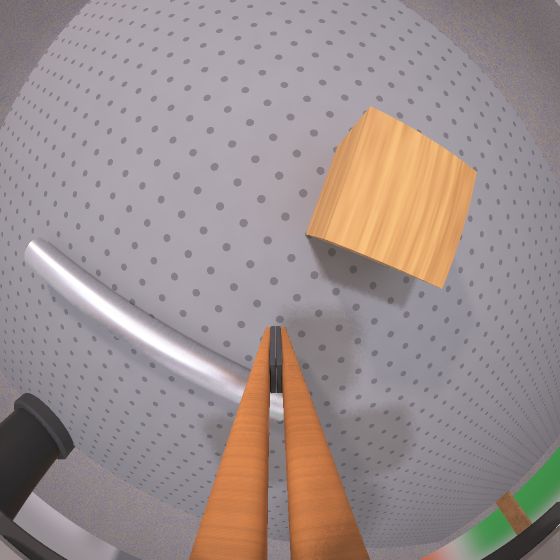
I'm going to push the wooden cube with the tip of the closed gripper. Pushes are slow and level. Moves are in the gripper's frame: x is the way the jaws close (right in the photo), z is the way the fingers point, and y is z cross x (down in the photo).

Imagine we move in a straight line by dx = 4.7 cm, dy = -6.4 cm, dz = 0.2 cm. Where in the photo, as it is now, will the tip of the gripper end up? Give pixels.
(367, 218)

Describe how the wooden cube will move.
It slides along with almost no turn.

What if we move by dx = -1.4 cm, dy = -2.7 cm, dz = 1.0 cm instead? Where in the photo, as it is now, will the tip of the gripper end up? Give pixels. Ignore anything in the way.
(248, 284)

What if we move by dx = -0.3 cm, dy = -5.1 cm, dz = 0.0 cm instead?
(269, 242)

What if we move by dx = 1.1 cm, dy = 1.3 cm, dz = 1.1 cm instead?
(294, 349)

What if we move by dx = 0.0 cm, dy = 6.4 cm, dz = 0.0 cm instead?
(276, 421)
